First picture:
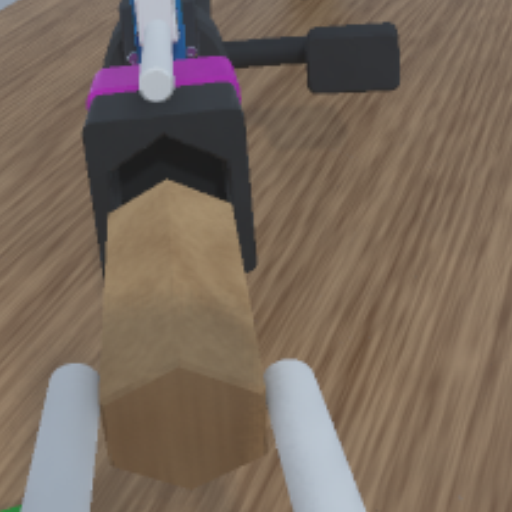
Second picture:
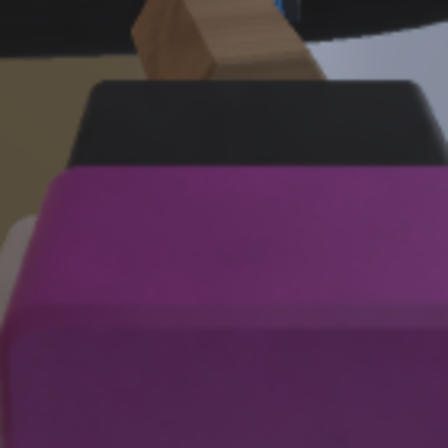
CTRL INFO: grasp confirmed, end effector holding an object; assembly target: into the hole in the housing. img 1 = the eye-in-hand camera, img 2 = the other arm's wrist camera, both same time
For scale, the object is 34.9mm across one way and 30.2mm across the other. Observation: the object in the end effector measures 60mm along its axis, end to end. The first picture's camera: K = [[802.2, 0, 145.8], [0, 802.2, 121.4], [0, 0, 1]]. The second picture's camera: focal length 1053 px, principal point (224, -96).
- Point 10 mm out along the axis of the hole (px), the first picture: (172, 214)
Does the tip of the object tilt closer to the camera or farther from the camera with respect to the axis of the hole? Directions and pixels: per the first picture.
Closer
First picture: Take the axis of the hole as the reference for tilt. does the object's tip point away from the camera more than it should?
no
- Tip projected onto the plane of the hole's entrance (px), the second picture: (271, 215)
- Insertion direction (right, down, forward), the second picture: [0.00, 0.23, -0.97]
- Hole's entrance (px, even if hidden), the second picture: (255, 215)
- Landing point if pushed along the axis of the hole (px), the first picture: (171, 192)
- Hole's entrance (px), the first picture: (171, 200)
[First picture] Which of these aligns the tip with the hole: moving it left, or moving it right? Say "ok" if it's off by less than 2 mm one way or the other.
ok
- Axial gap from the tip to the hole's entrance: 28.5 mm
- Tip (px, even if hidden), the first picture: (172, 235)
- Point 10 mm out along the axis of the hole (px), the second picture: (254, 184)
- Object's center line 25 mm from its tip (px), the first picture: (176, 303)
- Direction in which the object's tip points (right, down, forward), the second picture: [0.20, 0.23, -0.95]
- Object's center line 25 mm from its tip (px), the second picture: (235, 80)
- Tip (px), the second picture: (264, 134)
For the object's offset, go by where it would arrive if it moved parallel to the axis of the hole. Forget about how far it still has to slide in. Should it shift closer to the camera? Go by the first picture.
No
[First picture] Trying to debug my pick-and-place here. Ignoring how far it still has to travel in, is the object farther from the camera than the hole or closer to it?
Closer
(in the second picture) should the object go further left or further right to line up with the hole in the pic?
further left
